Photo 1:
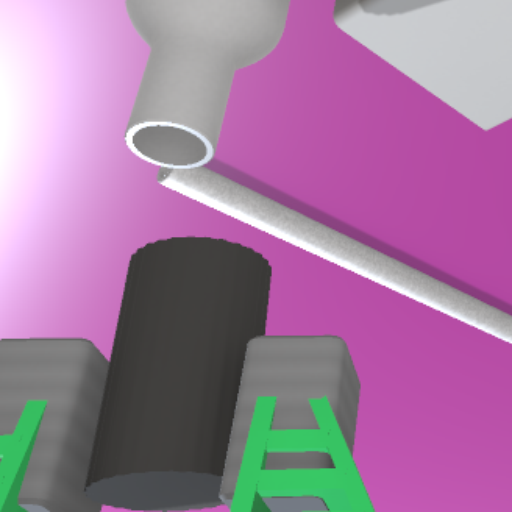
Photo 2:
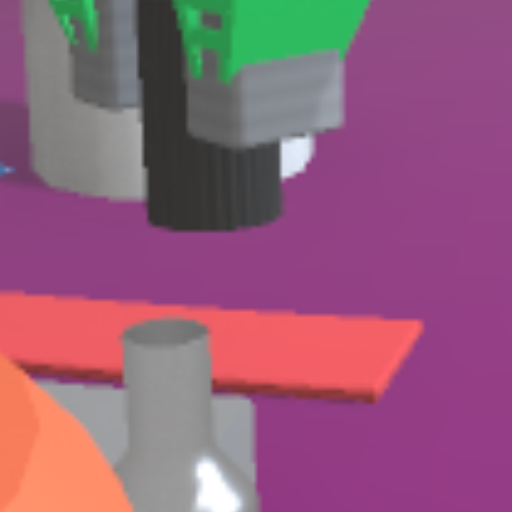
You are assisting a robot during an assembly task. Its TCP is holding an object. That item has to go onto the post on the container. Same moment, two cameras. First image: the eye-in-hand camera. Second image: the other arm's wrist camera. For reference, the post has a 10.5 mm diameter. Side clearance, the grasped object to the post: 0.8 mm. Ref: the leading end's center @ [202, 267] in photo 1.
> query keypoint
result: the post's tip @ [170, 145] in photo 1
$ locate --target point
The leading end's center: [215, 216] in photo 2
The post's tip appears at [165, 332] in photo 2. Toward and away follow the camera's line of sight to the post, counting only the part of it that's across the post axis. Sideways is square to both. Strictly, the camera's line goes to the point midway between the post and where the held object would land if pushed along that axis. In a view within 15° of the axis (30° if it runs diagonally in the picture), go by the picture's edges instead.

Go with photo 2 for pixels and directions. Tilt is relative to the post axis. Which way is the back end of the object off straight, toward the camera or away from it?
Away from the camera, by 3.7°.

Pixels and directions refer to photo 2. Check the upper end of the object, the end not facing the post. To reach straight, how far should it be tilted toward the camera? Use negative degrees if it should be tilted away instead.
3.7°

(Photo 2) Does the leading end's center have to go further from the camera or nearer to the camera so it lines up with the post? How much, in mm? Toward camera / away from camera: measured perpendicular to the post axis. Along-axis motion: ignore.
8.3 mm nearer

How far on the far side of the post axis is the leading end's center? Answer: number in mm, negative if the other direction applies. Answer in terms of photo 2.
8.3
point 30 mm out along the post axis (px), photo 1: [106, 376]
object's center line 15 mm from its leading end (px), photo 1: [184, 383]
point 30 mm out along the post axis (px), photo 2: [151, 87]
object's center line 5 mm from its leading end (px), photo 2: [212, 176]
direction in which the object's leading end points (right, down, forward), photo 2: [0.06, 1.00, 0.04]
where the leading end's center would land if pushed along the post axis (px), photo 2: [219, 306]
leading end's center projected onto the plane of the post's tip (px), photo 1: [220, 190]
